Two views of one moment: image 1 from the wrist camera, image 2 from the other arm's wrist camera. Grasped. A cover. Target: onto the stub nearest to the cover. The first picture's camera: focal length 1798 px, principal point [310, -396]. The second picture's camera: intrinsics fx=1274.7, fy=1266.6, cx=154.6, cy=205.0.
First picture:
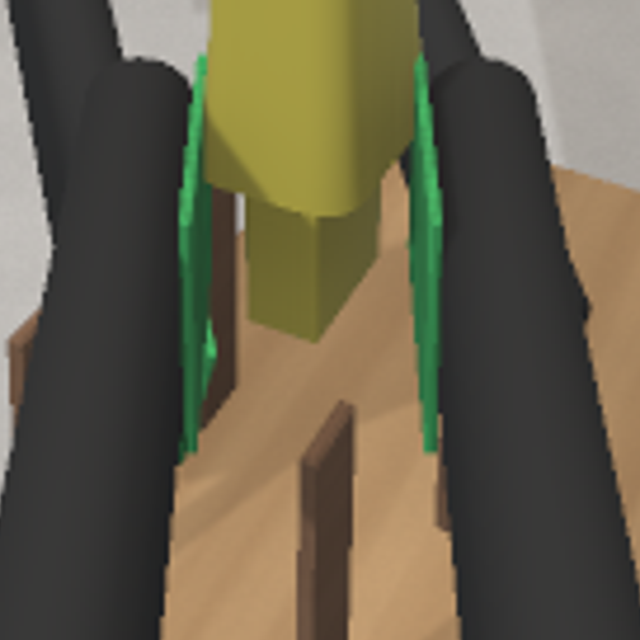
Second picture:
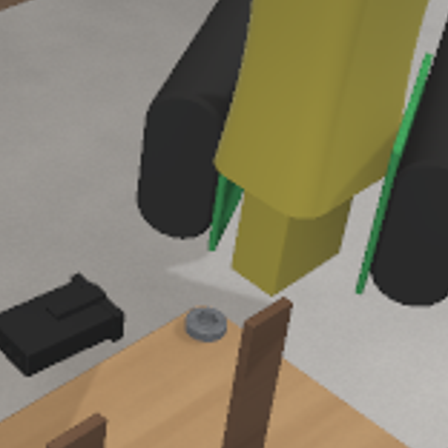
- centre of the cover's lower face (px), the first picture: [314, 288]
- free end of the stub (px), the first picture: [328, 429]
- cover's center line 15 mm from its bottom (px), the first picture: [314, 129]
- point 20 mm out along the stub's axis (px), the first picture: [333, 226]
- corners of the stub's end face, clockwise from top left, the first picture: [339, 395], [356, 402], [316, 463], [299, 456]
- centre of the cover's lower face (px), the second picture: [285, 261]
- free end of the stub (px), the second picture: [269, 309]
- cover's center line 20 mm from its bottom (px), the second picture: [316, 117]
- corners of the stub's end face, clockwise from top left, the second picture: [244, 318], [284, 293], [293, 300], [253, 325]
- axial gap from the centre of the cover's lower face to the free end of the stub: 10.8 mm
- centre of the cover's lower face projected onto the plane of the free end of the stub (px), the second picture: [271, 331]
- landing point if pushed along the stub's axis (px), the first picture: [312, 393]
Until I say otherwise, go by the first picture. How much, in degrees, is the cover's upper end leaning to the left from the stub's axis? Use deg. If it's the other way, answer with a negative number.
1
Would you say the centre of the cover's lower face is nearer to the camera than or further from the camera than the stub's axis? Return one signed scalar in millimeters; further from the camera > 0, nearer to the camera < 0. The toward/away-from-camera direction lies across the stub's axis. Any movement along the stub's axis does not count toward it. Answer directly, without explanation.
3.8
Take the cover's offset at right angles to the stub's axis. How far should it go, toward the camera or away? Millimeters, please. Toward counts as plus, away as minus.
+3.8 mm
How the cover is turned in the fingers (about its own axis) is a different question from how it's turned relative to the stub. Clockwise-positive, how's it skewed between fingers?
+26°
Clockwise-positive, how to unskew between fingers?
-26°
